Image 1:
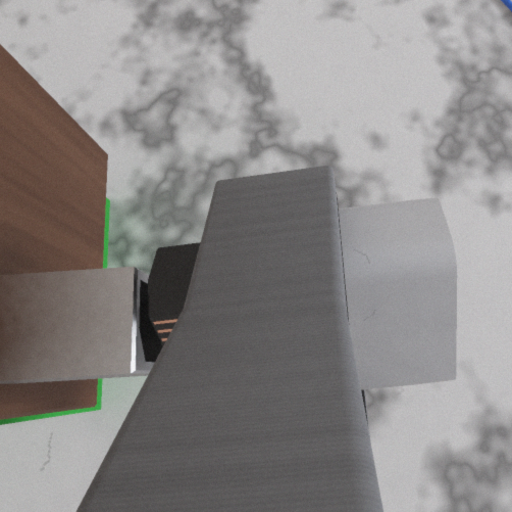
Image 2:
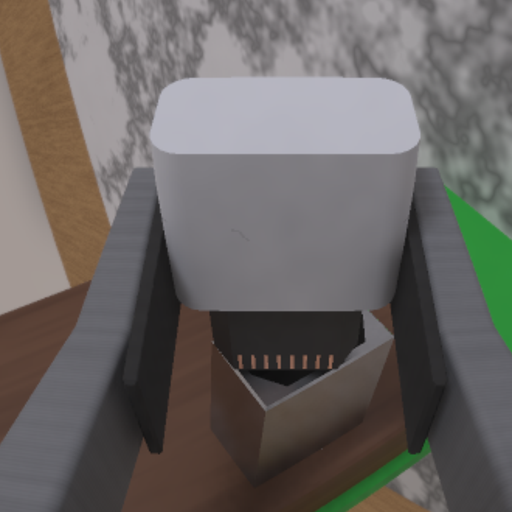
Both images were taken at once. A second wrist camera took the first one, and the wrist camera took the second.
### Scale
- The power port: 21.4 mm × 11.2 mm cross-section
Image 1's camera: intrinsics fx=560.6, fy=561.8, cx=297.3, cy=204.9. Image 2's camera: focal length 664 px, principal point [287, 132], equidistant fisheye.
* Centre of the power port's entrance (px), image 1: [160, 325]
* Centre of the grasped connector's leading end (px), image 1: [171, 323]
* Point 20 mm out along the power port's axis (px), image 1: [286, 318]
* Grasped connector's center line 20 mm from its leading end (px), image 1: [302, 308]
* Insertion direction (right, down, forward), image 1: [-1.00, 0.07, 0.03]
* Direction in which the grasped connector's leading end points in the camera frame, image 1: [-0.99, 0.13, 0.10]
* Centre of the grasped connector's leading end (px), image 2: [285, 340]
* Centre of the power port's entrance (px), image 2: [305, 338]
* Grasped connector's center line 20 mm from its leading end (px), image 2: [285, 249]
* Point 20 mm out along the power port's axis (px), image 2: [322, 249]
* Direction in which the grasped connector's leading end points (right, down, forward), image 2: [0.00, 0.79, 0.61]
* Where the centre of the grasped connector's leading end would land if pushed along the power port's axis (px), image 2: [283, 350]
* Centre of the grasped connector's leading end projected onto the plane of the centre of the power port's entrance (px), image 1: [152, 324]

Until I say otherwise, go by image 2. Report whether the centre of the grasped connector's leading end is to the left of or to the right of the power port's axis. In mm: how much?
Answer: Left, 2.9 mm

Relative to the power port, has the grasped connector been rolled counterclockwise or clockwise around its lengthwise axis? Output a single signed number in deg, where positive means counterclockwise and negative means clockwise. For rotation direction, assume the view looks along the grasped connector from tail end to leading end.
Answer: -36

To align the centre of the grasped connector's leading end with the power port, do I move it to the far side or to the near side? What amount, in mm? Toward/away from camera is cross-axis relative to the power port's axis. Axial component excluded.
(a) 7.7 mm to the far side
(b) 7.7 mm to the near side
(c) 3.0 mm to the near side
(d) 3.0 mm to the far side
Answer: d

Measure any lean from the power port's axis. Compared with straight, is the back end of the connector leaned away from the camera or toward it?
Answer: Toward the camera

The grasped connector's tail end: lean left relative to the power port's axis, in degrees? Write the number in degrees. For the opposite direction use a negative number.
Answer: +5

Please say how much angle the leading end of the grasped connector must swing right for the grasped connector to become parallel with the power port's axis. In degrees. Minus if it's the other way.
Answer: -5
